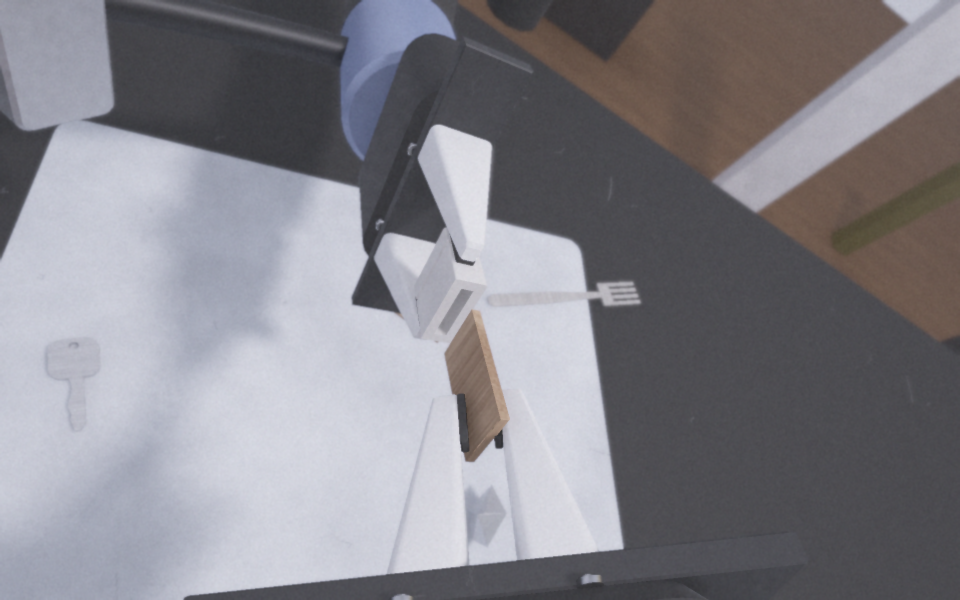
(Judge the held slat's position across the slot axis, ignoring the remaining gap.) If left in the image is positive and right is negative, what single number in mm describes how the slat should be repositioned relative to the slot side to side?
+1 mm
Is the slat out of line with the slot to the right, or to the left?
right
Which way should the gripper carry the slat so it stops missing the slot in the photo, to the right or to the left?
It should carry it to the left.
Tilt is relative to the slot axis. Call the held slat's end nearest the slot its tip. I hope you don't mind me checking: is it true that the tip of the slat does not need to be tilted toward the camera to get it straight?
No
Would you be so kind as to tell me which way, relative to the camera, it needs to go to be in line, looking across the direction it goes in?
Away from the camera
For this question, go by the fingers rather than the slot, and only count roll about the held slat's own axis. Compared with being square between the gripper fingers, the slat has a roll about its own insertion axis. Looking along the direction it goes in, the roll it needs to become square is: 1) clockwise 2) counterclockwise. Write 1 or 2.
2
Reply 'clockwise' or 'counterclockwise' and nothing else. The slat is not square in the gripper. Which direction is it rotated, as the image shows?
clockwise
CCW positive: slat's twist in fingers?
-30°
